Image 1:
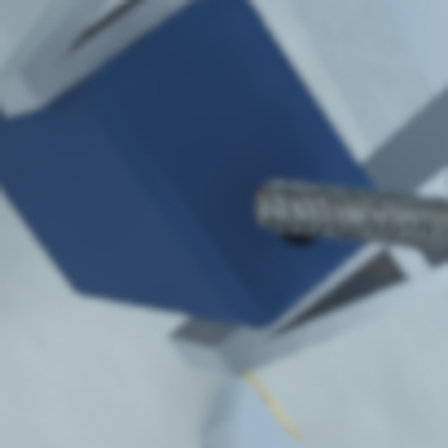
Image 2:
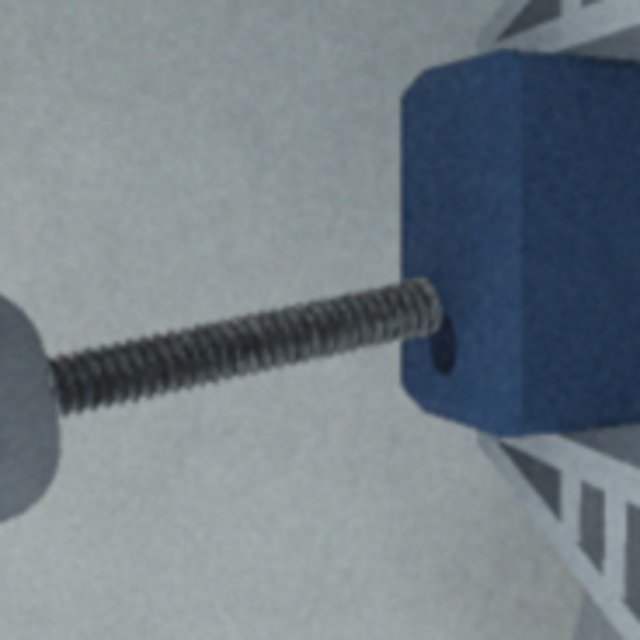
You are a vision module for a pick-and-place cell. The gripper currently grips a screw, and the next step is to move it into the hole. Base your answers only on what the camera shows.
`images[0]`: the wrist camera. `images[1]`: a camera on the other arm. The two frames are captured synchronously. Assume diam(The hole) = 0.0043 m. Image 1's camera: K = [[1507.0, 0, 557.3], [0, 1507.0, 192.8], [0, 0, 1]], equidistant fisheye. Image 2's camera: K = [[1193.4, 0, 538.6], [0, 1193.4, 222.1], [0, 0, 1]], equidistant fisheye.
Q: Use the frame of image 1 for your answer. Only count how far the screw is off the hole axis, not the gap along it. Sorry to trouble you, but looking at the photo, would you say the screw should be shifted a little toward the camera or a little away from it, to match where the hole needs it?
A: away
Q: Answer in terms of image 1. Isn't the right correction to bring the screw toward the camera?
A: No
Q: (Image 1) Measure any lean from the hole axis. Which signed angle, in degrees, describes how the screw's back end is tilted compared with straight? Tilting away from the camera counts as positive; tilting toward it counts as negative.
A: +9.5°
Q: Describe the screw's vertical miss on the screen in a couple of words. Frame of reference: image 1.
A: Too far up
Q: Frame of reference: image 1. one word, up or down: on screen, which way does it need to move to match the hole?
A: down
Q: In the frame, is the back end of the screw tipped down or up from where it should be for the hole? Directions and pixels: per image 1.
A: down
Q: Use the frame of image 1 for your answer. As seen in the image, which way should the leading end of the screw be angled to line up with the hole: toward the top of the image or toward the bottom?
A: bottom
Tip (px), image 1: (273, 204)
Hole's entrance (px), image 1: (300, 221)
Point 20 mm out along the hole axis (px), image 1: (413, 221)
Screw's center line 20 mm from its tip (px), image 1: (423, 222)
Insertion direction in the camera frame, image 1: [-0.54, 0.02, 0.84]
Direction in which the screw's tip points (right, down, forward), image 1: [-0.67, -0.06, 0.74]
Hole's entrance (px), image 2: (442, 344)
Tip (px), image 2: (428, 304)
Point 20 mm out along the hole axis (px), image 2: (149, 357)
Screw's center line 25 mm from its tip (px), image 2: (71, 383)
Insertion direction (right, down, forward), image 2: [0.86, 0.00, 0.51]
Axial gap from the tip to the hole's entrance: 0.5 mm
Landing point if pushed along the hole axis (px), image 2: (434, 304)
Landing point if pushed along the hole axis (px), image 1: (271, 204)
